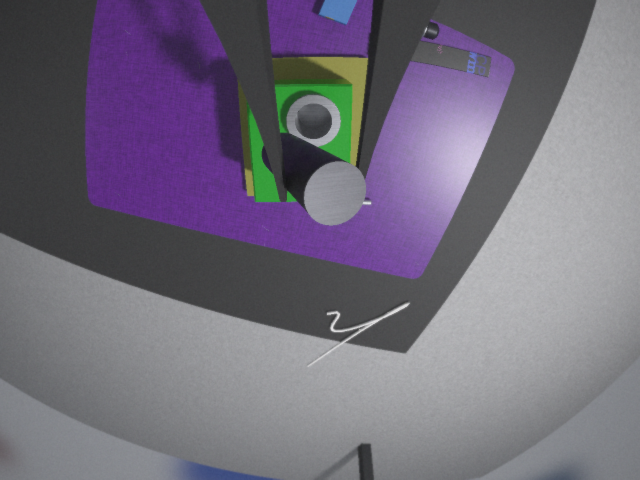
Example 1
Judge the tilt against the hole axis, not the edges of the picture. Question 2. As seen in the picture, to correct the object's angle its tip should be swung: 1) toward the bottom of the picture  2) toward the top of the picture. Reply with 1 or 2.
2
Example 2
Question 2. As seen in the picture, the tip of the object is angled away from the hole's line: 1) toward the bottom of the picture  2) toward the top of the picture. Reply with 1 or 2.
1
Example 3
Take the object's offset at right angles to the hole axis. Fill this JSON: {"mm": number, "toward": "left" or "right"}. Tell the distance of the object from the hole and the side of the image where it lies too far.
{"mm": 17.7, "toward": "left"}
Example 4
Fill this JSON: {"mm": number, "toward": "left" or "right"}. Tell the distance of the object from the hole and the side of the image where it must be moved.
{"mm": 17.7, "toward": "right"}
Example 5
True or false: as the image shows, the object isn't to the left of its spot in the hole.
False
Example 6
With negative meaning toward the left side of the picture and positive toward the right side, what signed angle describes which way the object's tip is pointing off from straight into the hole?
-21°
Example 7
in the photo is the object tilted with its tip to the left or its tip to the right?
left
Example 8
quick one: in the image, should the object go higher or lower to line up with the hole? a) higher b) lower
a
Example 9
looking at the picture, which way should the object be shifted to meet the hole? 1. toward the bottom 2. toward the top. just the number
2
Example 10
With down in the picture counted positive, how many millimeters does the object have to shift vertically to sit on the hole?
-8.3 mm
